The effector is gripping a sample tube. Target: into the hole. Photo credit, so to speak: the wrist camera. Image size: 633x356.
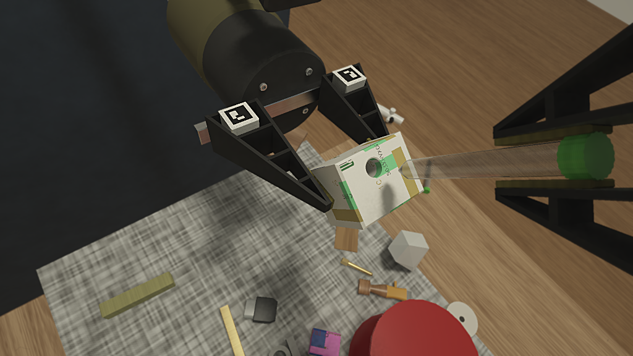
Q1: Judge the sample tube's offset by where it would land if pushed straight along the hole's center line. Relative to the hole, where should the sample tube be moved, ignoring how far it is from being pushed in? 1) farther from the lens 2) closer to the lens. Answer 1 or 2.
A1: 2
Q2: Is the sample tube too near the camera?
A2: No
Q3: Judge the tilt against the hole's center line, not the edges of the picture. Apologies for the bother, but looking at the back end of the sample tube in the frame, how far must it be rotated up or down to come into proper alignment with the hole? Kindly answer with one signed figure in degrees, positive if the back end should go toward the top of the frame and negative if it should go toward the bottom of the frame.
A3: +2.4°
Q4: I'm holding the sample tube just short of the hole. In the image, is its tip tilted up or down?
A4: Up
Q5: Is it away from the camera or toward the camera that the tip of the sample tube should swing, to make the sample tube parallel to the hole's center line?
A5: Toward
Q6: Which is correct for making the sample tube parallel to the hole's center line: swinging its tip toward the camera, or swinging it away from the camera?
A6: Toward
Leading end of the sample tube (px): [400, 170]
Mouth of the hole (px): [374, 167]
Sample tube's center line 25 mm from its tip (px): [437, 167]
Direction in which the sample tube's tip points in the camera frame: [-0.32, 0.02, 0.95]
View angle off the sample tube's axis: 34.0°
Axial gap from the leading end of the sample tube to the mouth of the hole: 12 mm
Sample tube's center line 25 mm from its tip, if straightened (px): [442, 164]
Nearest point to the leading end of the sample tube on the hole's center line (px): [389, 165]
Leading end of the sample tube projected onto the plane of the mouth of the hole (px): [384, 172]
